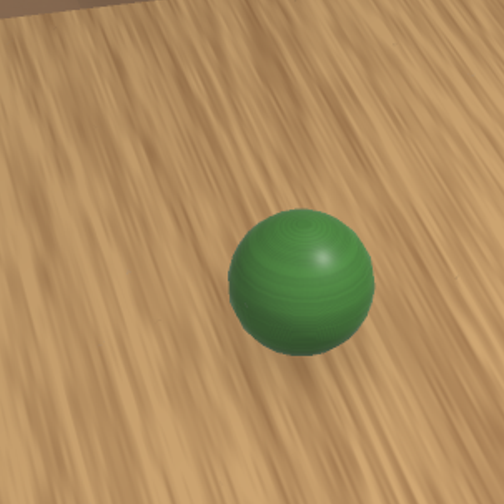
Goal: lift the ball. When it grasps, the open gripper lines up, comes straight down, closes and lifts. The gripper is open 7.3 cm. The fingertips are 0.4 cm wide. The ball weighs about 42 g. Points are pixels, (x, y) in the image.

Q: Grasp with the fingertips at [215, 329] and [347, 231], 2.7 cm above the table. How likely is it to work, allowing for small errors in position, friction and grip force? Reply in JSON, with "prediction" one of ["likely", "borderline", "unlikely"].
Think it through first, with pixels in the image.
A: Way in: clear.
The fingers overlap it by 2.4 cm from their tips.
Width at the pads: 5.0 cm
Once gripped, the pads press on it about 15° from head-on.
Weight: about 42 g
Center of mass: [301, 282], 0.5 cm horizontally from the middle of where it's gripped
The pads can hold that.
Answer: {"prediction": "likely"}
